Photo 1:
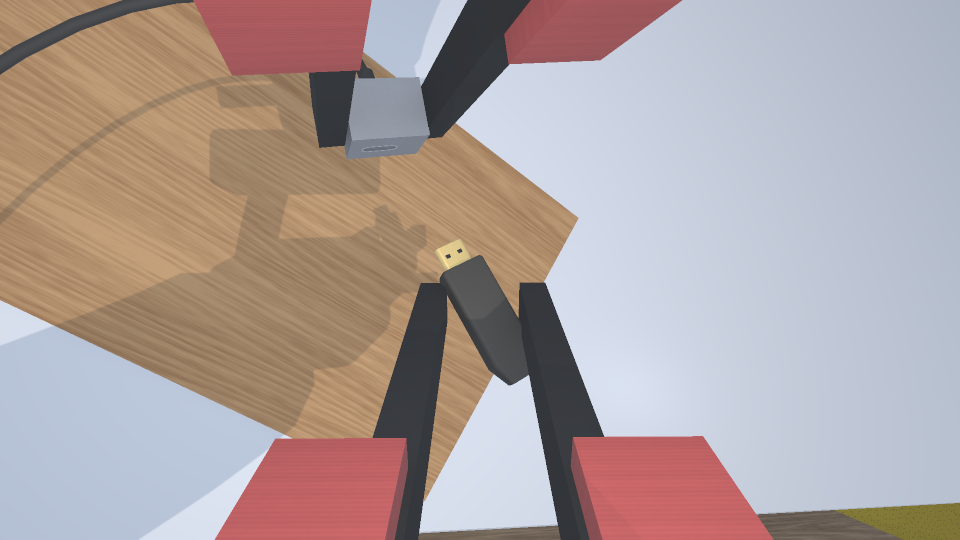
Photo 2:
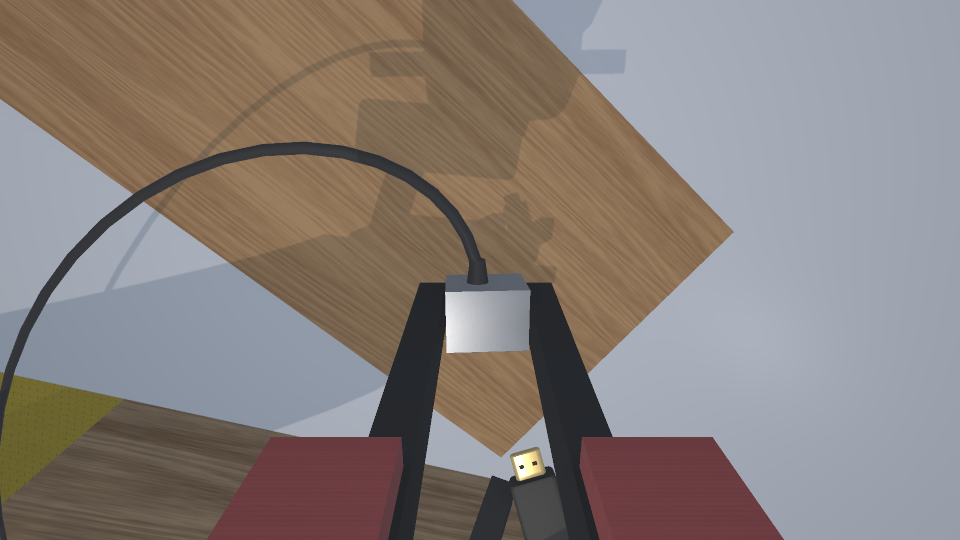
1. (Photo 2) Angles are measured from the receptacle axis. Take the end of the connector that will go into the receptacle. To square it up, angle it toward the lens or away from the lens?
Toward the lens
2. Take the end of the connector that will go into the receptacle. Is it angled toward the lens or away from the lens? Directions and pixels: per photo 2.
Away from the lens
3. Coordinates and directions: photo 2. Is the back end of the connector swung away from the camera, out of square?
No
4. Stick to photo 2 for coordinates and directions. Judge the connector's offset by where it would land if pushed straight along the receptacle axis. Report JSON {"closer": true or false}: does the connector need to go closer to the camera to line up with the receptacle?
{"closer": false}
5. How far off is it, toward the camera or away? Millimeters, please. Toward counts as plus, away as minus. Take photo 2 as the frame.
+5.6 mm
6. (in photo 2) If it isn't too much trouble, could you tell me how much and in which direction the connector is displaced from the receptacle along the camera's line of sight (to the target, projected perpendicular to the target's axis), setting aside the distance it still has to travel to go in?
5.6 mm toward the camera
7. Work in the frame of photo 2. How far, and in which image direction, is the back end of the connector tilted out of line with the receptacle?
16° to the right
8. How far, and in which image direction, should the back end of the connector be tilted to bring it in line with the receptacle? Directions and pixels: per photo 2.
16° to the left
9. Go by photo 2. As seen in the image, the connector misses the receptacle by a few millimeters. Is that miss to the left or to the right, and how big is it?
To the right, 12.7 mm
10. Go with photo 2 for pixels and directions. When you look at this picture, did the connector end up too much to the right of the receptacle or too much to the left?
right
